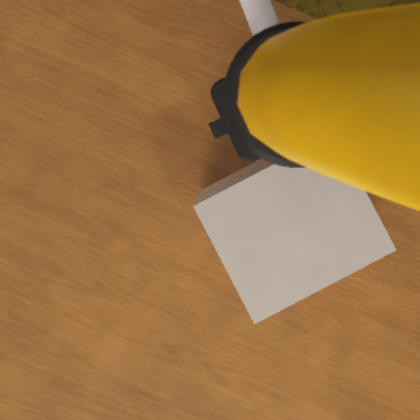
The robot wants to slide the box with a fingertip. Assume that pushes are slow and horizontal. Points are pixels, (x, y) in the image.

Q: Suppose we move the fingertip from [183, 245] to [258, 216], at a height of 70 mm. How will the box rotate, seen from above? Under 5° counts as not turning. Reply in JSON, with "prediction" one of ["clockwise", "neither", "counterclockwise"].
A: {"prediction": "clockwise"}
